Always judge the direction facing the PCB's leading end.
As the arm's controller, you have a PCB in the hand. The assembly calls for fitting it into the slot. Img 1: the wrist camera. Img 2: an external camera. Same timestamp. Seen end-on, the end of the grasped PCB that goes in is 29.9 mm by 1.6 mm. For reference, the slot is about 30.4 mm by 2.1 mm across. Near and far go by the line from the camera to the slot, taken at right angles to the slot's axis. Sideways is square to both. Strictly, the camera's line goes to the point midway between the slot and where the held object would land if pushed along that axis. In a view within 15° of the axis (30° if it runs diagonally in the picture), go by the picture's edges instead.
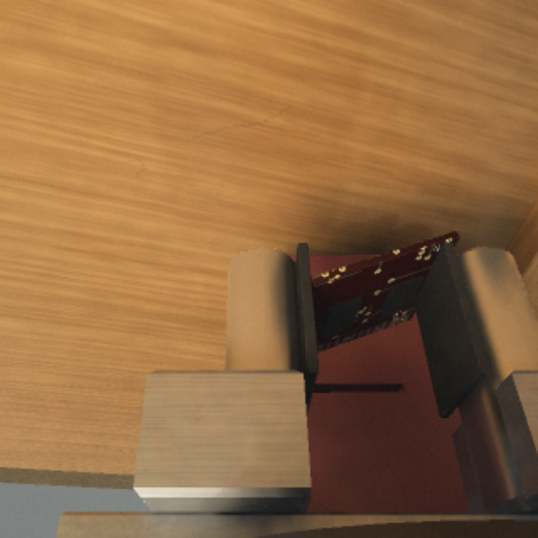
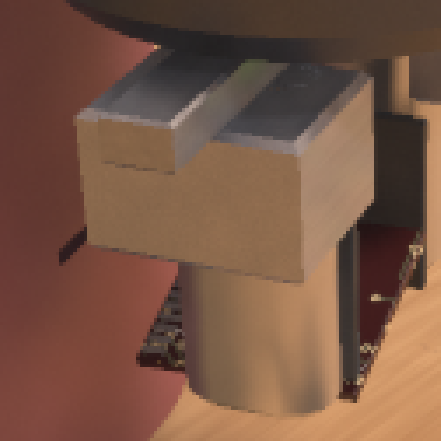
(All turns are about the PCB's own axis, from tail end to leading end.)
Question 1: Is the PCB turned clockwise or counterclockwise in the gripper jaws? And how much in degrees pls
21 degrees clockwise
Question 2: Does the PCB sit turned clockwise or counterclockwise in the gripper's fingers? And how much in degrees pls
21 degrees clockwise
